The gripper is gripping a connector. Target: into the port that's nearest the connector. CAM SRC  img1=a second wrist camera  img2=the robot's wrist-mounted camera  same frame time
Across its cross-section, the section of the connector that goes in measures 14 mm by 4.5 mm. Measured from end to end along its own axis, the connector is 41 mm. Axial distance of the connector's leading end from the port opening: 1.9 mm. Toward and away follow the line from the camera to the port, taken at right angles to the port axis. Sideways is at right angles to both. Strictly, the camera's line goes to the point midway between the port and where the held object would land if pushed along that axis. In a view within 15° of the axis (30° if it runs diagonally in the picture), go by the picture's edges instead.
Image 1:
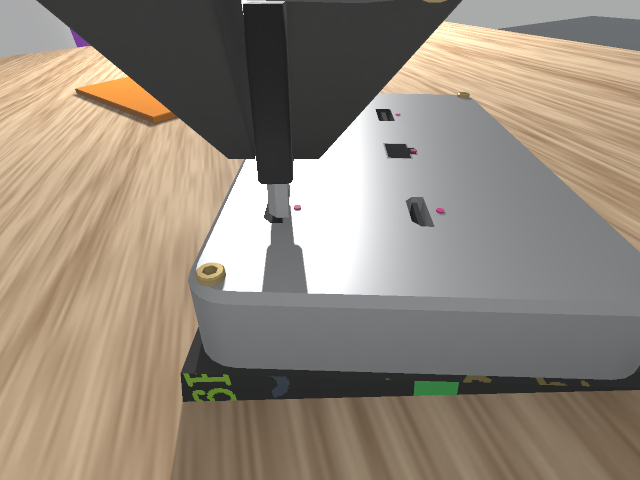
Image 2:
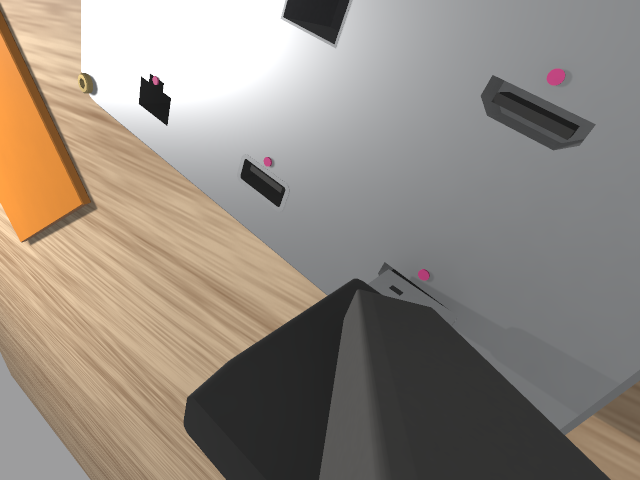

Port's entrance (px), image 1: (276,207)
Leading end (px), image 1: (280,204)
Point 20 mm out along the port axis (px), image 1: (271,126)
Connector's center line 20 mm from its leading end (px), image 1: (274,119)
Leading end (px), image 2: (417,300)
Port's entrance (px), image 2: (410,295)
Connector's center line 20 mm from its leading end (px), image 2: (355,358)
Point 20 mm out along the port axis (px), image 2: (353,350)
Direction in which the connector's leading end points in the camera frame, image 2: [0.61, -0.29, 0.74]
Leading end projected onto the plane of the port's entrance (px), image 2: (421,296)
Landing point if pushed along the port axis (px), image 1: (280,211)
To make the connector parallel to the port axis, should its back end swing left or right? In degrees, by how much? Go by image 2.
2° right
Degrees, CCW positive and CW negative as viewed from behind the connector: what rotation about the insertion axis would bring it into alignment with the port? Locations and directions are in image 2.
-4°
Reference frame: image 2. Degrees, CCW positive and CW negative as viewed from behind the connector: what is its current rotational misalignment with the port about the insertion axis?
4°
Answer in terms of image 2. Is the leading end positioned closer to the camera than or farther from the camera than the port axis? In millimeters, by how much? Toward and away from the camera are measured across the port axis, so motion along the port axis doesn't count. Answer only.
1.5 mm closer
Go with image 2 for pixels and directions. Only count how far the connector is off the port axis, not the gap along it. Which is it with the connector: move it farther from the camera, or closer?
Move it farther from the camera, 1.5 mm.
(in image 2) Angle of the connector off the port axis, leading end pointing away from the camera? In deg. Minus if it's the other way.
-1
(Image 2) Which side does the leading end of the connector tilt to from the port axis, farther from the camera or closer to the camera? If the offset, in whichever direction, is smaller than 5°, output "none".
none
